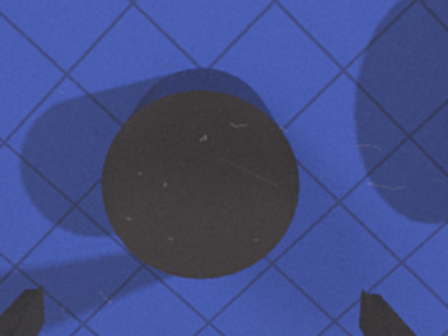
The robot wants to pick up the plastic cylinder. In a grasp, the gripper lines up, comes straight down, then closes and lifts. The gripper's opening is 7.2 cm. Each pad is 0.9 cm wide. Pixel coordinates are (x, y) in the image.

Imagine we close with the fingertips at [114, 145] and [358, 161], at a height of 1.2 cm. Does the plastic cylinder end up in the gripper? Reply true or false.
true
